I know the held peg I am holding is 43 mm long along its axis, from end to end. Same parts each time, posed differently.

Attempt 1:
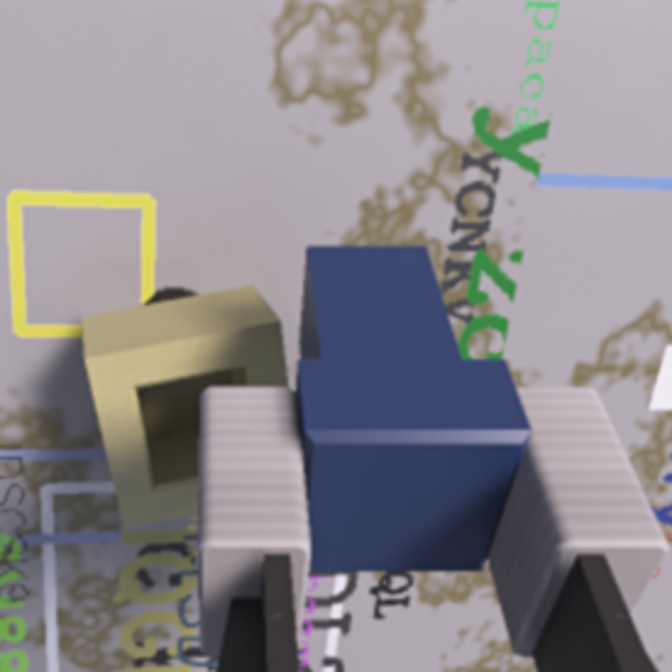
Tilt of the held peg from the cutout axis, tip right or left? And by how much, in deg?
right, 9°
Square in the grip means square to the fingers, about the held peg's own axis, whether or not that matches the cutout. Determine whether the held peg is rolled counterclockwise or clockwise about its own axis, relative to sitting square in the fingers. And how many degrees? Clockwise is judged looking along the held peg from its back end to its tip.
0°
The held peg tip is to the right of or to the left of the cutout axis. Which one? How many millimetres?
right, 22.9 mm
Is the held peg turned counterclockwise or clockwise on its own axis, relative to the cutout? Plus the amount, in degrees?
clockwise, 7°
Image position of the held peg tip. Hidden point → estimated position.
(358, 292)
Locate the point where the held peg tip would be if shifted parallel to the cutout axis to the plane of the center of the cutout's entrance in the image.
(347, 283)

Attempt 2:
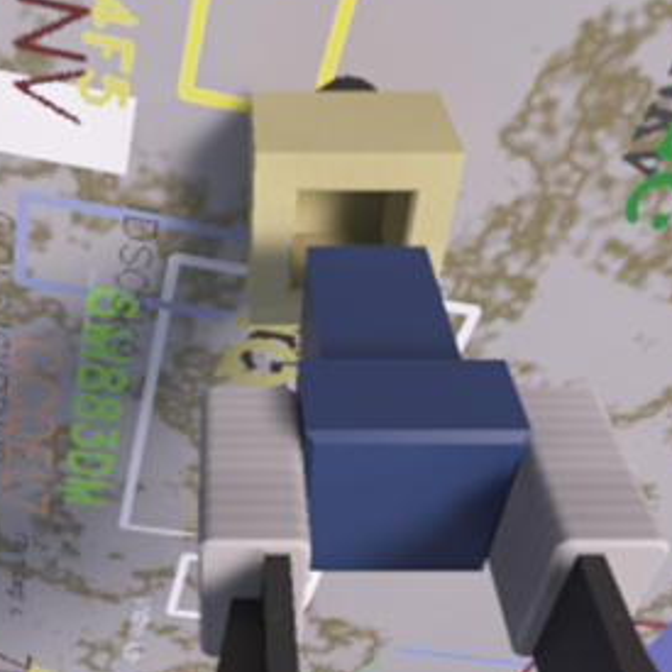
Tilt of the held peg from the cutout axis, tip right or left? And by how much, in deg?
0°
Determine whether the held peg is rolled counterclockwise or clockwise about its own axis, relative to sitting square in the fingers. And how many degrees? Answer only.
0°
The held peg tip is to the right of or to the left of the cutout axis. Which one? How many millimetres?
0.0 mm
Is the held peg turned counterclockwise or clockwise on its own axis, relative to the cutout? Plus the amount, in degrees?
0°
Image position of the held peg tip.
(358, 292)
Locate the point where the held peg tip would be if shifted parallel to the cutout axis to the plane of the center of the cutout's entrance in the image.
(349, 245)

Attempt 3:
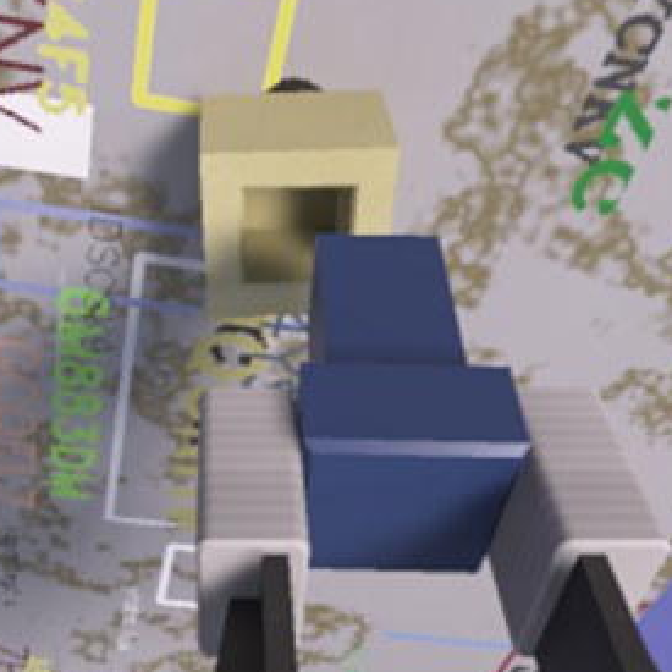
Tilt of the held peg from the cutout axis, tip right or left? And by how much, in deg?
right, 3°
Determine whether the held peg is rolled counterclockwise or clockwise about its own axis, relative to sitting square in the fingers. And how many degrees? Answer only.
0°
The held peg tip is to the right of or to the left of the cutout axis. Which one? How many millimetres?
right, 9.8 mm
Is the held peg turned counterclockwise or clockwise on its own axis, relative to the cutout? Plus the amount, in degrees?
clockwise, 2°
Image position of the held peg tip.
(368, 280)
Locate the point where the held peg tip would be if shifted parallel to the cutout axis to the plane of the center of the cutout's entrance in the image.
(353, 211)

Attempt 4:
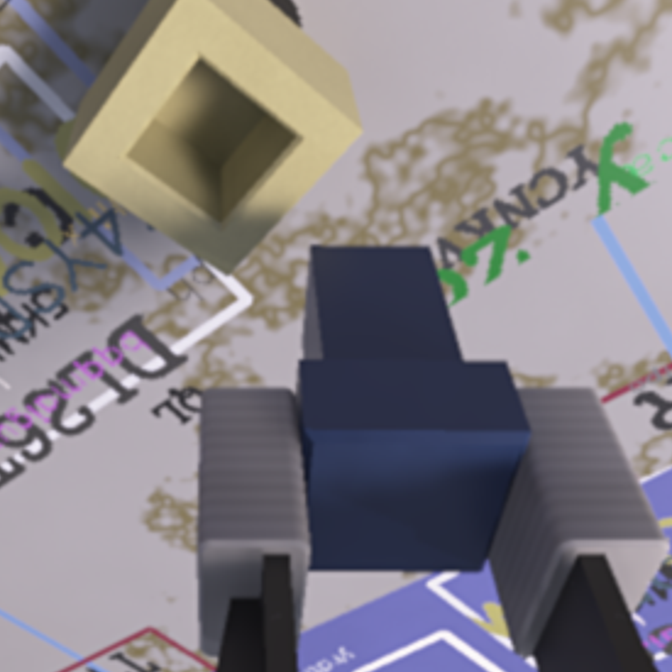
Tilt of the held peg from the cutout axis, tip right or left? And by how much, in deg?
0°
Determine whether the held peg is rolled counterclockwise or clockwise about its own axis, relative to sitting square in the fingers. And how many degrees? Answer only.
0°
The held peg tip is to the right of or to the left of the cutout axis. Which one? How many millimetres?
right, 19.6 mm
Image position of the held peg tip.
(362, 292)
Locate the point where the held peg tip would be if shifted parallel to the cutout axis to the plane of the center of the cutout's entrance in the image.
(354, 251)

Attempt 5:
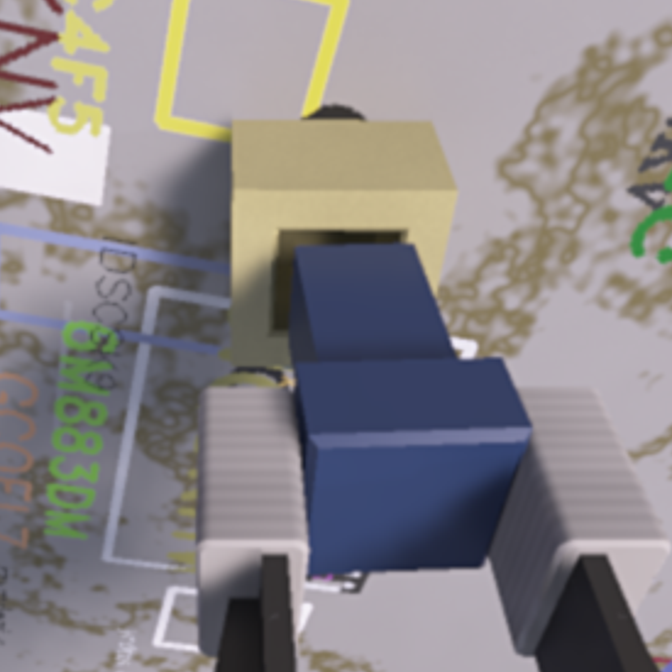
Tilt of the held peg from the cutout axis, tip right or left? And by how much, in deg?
left, 3°
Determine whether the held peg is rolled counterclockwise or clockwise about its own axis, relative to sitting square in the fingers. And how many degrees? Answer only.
0°
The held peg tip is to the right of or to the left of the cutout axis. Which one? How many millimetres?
right, 1.7 mm
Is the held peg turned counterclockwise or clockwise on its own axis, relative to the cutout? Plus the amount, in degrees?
0°
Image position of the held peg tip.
(347, 291)
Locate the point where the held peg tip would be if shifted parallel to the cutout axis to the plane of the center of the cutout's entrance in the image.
(346, 285)

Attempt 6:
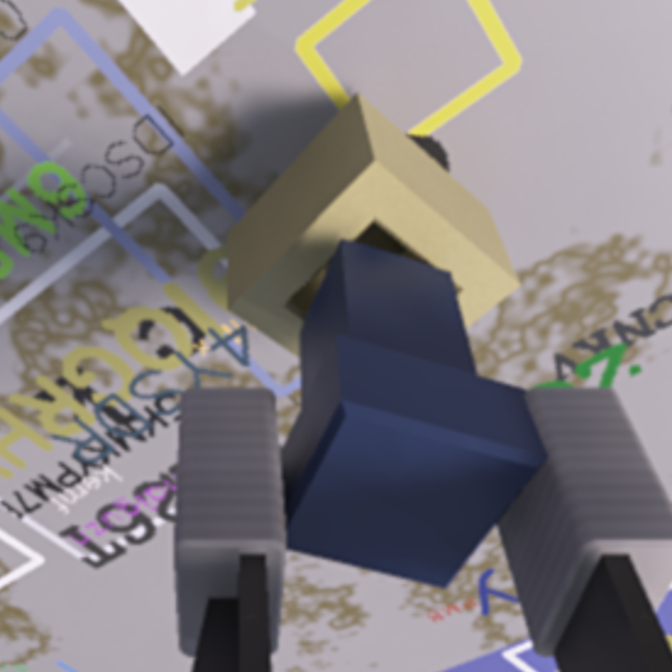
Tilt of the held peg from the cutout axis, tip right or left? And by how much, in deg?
right, 2°
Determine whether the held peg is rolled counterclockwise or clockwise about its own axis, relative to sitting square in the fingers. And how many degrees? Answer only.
clockwise, 17°
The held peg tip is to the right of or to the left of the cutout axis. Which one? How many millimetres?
left, 0.1 mm
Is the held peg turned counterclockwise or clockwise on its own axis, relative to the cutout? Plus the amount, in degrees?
counterclockwise, 22°
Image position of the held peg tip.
(372, 299)
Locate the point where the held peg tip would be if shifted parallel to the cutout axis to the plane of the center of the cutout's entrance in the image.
(371, 296)

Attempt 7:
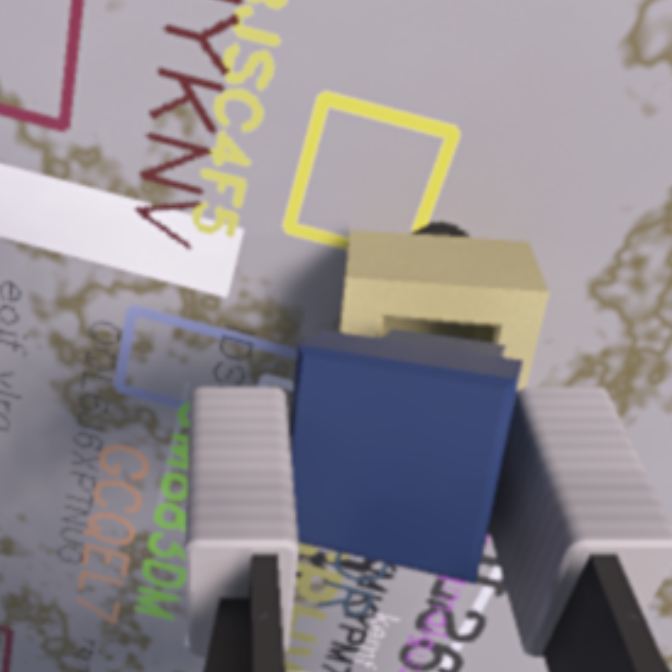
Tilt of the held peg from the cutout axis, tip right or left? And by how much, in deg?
right, 9°
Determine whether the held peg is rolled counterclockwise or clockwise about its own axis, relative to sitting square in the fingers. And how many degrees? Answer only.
clockwise, 5°
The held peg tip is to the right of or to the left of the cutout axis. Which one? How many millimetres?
right, 1.0 mm
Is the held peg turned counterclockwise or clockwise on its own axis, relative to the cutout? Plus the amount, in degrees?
0°
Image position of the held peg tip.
(439, 389)
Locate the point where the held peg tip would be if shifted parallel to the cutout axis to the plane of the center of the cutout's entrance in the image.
(436, 364)

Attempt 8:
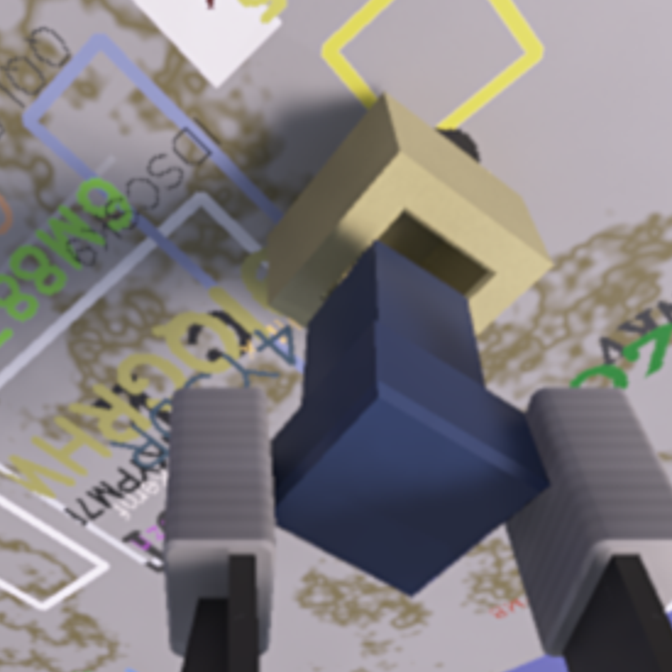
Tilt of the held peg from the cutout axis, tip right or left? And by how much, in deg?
right, 3°
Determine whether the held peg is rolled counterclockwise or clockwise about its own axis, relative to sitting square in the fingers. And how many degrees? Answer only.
clockwise, 31°
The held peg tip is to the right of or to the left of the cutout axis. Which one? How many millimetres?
left, 3.8 mm
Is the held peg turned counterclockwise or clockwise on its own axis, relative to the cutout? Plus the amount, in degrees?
counterclockwise, 3°
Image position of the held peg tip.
(385, 308)
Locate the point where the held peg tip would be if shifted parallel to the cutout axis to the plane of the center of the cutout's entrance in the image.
(381, 286)
